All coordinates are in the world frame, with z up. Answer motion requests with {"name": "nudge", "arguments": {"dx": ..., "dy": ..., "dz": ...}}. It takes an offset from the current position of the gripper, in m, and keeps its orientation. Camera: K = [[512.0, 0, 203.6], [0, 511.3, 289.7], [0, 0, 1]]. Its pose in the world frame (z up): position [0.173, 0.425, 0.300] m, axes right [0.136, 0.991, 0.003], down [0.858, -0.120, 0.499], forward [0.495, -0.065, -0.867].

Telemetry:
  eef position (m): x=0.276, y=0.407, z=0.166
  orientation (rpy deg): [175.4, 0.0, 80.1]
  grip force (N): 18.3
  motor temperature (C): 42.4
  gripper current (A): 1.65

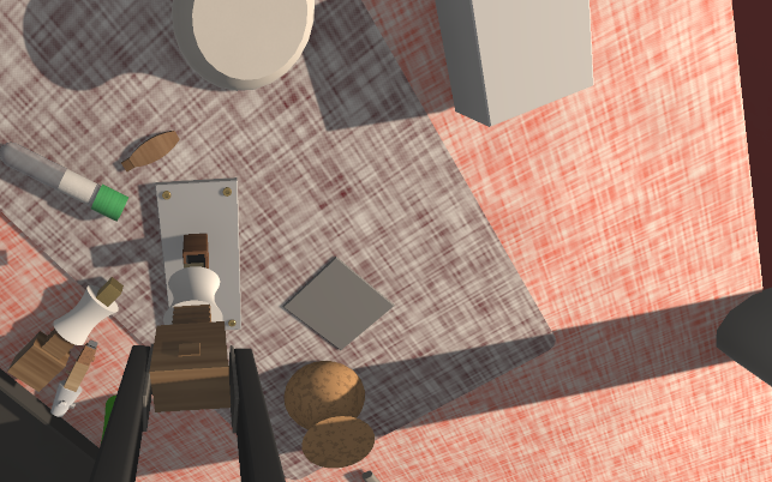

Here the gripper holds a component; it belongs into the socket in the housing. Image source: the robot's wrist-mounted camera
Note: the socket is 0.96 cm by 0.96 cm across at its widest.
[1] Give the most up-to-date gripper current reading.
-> 1.65 A
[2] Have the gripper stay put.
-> {"name": "nudge", "arguments": {"dx": 0.000, "dy": 0.000, "dz": 0.000}}
